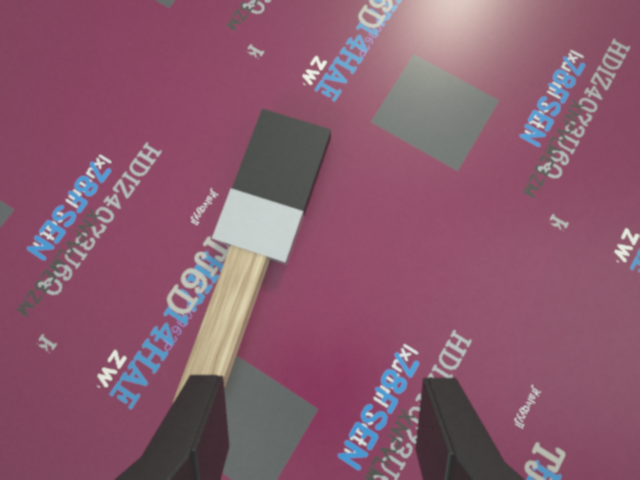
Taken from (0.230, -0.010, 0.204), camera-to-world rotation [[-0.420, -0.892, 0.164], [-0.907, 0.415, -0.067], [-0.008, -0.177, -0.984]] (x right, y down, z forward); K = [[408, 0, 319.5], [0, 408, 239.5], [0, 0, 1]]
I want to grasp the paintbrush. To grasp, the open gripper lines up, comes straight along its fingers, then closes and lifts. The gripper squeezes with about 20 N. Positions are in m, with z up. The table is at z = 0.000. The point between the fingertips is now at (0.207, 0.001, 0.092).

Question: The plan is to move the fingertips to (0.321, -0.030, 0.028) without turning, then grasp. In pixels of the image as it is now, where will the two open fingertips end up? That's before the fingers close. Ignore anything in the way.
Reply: (227, 113) and (334, 114)

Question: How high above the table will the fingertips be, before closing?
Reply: 0.028 m

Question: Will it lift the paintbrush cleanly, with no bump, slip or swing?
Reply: No.

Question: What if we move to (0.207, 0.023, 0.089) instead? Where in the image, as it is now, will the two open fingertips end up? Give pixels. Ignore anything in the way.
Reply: (152, 446) and (341, 448)

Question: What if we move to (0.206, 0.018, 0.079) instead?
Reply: (183, 431) and (357, 433)

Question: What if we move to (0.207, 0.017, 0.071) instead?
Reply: (196, 417) and (358, 419)

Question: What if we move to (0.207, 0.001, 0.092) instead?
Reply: (228, 410) and (419, 413)

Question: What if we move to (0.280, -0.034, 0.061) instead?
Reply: (259, 159) and (394, 160)

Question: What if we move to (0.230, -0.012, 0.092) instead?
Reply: (238, 307) and (422, 309)
